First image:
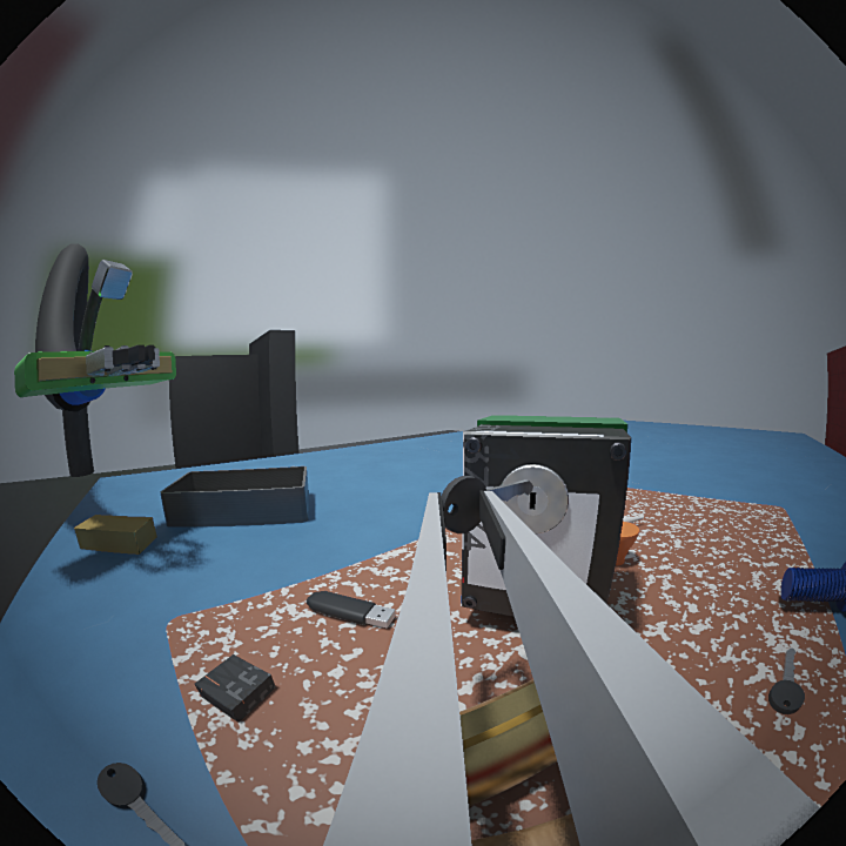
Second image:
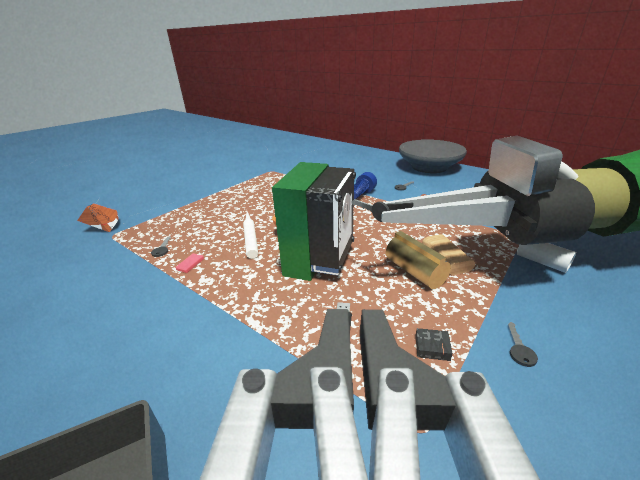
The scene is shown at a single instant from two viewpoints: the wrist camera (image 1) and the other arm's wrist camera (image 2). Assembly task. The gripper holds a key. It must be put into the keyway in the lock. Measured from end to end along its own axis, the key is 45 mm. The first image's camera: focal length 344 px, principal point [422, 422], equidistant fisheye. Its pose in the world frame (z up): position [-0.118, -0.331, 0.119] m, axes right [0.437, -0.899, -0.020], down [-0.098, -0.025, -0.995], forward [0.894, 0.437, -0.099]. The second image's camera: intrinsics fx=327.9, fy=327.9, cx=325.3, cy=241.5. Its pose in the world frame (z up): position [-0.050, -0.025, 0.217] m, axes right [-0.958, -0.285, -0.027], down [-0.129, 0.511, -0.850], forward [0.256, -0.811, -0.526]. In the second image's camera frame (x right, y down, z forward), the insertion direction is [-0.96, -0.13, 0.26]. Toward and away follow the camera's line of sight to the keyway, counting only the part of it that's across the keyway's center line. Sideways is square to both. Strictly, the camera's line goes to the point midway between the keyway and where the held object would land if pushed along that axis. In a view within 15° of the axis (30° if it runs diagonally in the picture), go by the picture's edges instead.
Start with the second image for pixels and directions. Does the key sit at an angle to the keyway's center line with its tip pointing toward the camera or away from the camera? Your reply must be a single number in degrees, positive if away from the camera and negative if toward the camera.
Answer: 28
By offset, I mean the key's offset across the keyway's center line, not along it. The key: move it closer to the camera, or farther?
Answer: Farther
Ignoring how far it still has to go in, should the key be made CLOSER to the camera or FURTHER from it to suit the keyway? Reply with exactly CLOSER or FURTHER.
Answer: FURTHER
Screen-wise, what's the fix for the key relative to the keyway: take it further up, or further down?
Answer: Take it further down on the screen.
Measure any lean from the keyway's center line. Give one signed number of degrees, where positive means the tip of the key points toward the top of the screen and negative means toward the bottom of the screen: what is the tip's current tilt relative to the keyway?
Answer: 11
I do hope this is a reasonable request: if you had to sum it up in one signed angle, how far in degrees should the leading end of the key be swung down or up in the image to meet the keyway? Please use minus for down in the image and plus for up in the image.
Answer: -11°
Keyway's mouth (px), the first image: [532, 501]
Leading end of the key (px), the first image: [531, 487]
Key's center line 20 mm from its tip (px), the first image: [496, 496]
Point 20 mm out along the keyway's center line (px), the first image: [524, 518]
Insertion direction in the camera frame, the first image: [0.44, -0.10, 0.89]
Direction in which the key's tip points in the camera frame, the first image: [0.82, -0.04, 0.57]
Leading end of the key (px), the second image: [352, 201]
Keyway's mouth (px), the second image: [347, 208]
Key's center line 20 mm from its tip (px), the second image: [367, 207]
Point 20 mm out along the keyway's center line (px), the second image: [366, 210]
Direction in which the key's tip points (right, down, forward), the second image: [-0.69, -0.33, 0.64]
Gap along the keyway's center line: 5.0 mm
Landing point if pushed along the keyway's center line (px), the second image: [347, 201]
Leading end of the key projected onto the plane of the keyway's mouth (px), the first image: [533, 484]
